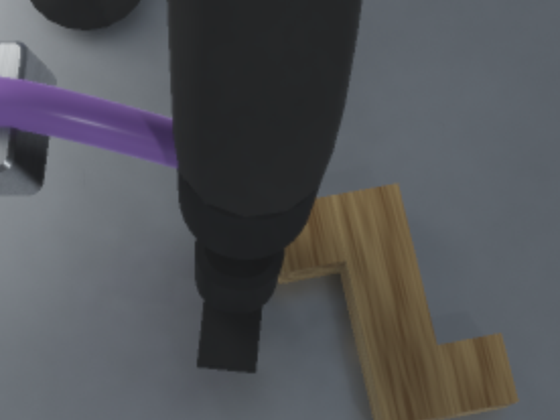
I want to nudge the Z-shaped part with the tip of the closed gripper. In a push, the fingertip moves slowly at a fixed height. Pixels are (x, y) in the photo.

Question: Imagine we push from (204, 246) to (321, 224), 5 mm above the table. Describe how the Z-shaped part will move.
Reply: It slides, and turns clockwise by about 15° (seen from above).
